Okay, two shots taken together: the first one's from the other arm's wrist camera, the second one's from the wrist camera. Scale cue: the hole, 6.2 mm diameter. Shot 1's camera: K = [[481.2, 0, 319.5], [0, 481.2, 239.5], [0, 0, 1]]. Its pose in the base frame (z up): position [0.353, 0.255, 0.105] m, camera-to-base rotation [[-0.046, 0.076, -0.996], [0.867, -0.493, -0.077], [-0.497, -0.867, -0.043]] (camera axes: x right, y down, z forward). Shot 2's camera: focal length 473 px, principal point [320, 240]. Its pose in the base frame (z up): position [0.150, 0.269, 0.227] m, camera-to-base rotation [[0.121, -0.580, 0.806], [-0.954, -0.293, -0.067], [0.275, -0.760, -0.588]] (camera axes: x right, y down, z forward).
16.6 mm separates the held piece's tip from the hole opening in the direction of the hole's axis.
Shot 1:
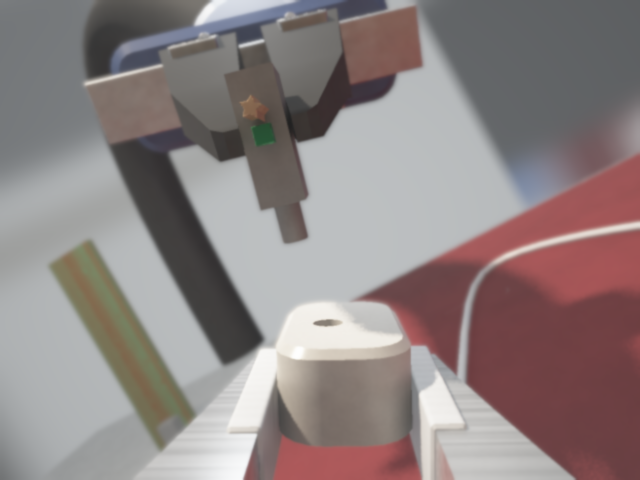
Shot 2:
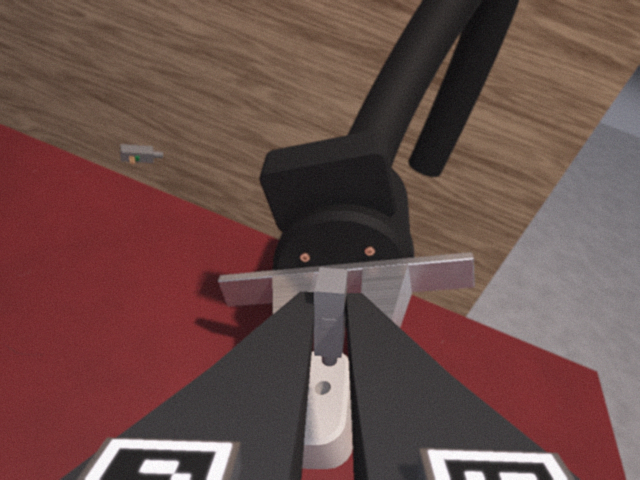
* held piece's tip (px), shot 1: [296, 240]
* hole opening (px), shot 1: [327, 322]
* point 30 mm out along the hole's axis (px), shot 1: [322, 172]
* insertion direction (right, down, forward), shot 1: [0.03, 1.00, 0.07]
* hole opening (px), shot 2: [322, 387]
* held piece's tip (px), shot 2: [329, 360]
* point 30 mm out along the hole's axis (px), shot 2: [304, 329]
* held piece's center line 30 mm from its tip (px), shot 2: [331, 288]
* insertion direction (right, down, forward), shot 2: [0.20, 0.81, 0.55]
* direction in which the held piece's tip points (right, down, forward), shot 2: [-0.01, 0.86, 0.50]
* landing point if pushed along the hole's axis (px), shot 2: [338, 391]
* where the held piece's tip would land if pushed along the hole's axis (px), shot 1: [299, 321]
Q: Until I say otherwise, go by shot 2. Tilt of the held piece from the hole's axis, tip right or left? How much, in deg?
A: left, 13°
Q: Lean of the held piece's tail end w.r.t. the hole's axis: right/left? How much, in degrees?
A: right, 13°
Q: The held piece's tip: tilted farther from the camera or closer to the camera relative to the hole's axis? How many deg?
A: closer, 1°
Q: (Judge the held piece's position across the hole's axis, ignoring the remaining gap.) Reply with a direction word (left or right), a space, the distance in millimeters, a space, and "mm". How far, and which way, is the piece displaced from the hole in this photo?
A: right 4.9 mm
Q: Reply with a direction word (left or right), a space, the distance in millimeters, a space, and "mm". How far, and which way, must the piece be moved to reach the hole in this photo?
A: left 4.9 mm
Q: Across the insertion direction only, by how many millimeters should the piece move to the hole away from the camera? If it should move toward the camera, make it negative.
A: +3.9 mm
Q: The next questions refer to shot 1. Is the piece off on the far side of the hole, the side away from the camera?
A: Yes
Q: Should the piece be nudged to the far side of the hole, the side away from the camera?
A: No
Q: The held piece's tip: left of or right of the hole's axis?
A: left
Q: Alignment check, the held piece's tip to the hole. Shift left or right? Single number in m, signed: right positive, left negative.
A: +0.0058
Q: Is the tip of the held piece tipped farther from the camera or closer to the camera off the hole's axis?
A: farther
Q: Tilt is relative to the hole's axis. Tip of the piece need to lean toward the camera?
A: Yes
